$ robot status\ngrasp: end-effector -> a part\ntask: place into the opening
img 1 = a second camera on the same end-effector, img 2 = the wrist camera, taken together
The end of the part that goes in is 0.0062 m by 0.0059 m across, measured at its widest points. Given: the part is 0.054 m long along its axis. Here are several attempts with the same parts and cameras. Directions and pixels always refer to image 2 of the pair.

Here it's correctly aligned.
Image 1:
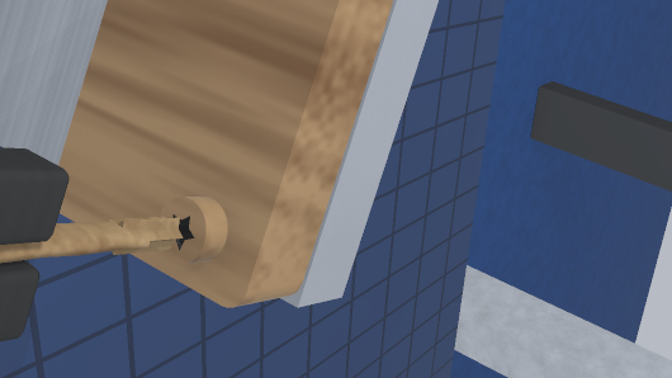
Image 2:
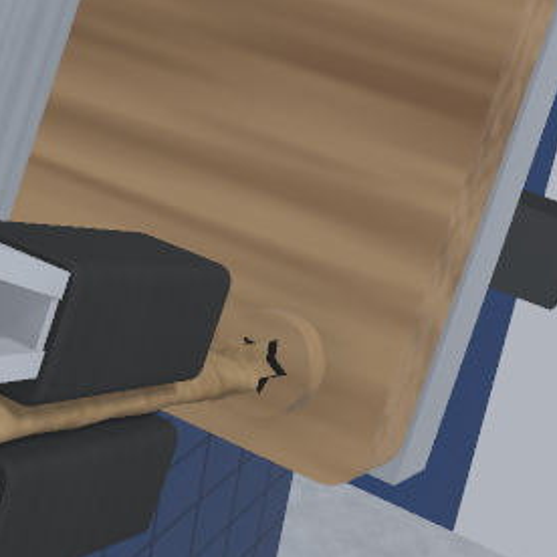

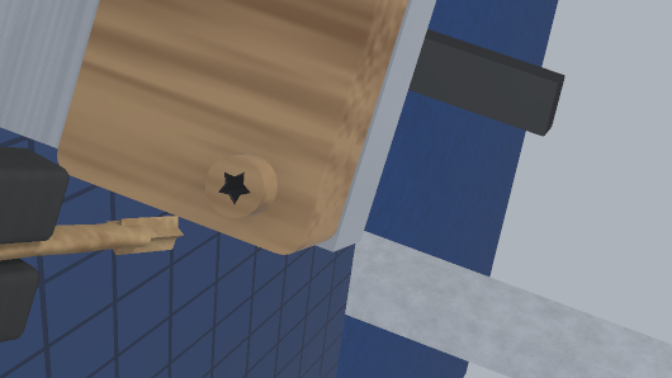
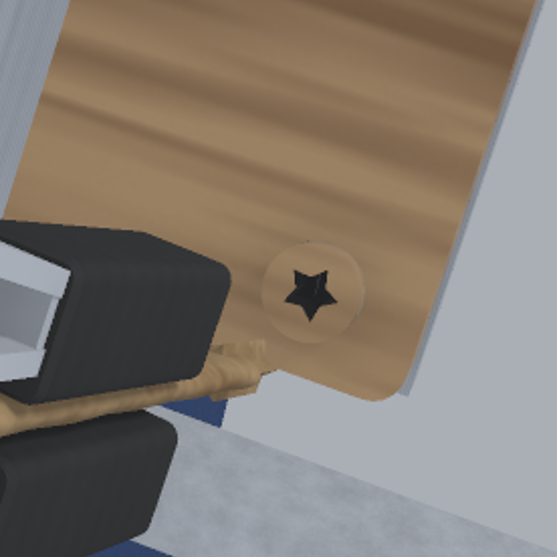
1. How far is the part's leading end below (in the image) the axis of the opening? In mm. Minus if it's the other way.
7.1
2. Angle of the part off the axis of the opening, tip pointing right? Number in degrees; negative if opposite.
13
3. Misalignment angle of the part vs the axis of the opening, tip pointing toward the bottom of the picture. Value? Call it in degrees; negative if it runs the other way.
5
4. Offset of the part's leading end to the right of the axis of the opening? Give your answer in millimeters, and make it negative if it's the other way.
-4.7
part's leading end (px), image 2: (253,364)
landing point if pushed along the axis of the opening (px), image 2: (273,349)
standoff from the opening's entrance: 11.3 mm

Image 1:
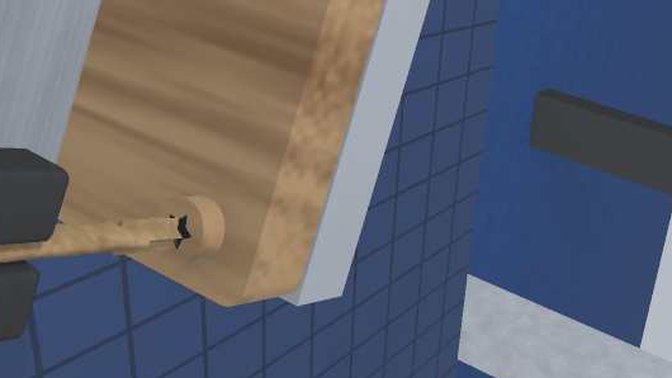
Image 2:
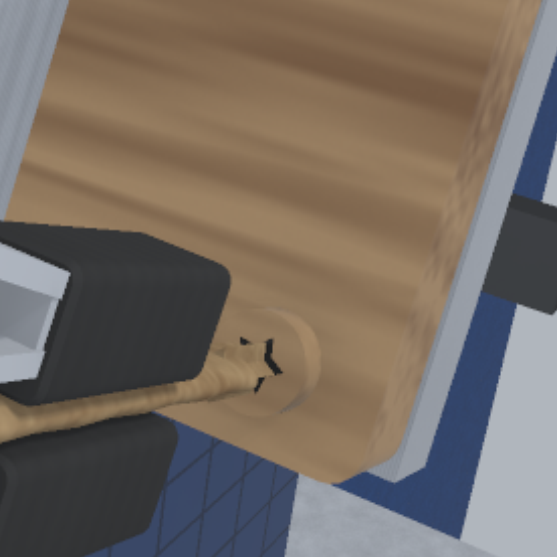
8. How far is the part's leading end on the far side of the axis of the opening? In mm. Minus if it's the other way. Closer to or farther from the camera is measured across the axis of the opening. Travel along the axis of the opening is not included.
0.0
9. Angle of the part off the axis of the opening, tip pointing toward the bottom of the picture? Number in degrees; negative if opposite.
0
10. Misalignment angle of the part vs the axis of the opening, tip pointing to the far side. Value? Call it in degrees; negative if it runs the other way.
1
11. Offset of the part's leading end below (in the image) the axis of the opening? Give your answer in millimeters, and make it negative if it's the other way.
0.2
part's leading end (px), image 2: (251,364)
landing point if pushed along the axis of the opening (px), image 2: (256,364)
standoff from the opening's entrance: 1.5 mm
